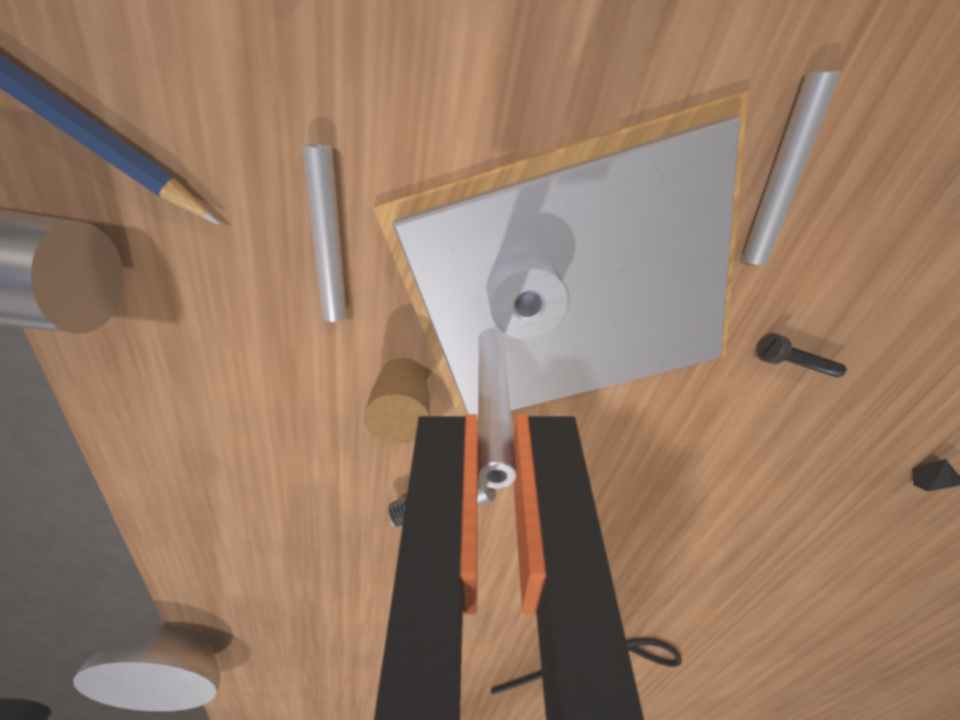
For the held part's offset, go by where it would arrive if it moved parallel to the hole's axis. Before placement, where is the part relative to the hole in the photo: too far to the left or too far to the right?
It's too far to the left.
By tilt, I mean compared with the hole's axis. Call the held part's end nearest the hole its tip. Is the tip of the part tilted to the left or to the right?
The tip is tilted to the right.
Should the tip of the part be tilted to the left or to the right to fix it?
The tip should be tilted to the left.
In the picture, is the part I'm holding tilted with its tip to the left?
No
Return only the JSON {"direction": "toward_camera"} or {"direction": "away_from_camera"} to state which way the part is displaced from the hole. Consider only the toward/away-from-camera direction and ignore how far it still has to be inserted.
{"direction": "away_from_camera"}
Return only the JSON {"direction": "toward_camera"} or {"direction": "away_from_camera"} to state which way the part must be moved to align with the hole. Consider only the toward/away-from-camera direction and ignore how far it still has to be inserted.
{"direction": "toward_camera"}
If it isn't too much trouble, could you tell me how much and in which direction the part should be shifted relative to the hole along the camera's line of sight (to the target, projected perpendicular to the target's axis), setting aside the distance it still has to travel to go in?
7 mm toward the camera
